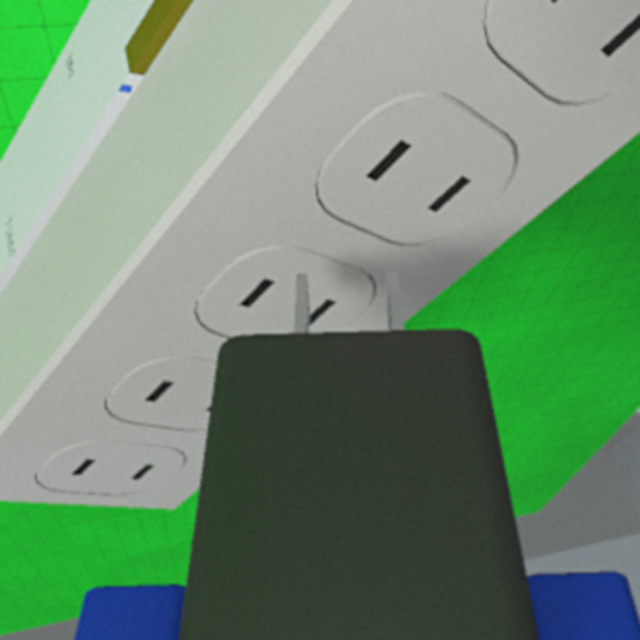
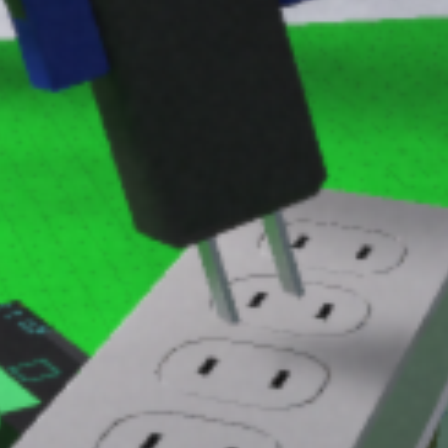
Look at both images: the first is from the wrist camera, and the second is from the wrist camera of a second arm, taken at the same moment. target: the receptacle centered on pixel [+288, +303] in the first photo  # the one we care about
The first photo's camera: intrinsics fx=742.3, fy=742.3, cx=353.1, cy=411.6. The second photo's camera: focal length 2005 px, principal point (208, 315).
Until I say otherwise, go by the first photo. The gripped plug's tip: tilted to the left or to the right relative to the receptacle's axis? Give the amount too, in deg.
Right, 12°
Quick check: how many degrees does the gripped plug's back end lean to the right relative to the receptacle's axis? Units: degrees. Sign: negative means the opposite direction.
-12
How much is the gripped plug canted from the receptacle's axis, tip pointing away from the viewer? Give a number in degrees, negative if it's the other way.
16
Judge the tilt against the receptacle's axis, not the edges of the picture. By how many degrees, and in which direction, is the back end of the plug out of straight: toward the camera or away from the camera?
16°, toward the camera
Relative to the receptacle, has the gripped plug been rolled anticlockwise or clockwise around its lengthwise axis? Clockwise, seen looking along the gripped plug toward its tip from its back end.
Anticlockwise
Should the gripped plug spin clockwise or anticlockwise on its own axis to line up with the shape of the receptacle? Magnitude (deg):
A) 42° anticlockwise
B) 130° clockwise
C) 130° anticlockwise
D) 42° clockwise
D
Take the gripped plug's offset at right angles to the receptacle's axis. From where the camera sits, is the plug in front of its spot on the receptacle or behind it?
in front
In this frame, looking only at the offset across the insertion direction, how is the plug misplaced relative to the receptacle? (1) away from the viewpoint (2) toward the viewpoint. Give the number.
2
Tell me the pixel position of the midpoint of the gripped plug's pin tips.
(347, 288)
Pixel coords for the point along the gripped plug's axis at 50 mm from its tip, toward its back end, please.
(357, 613)
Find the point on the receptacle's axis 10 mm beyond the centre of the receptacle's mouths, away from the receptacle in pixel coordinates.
(304, 355)
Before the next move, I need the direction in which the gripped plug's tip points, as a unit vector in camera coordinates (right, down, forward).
[-0.02, -0.75, 0.66]
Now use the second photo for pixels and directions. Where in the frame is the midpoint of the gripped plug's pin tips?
(262, 307)
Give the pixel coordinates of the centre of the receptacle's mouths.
(243, 372)
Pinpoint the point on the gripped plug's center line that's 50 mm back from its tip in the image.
(179, 28)
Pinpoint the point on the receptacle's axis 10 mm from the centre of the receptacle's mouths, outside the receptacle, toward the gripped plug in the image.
(246, 318)
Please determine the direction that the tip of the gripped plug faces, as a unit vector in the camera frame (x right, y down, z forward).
[0.28, 0.92, 0.29]
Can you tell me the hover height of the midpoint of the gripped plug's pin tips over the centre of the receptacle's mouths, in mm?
6.6 mm
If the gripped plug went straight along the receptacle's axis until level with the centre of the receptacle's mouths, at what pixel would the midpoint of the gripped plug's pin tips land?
(260, 342)
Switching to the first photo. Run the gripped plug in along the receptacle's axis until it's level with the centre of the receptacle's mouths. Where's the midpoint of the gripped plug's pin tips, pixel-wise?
(336, 253)
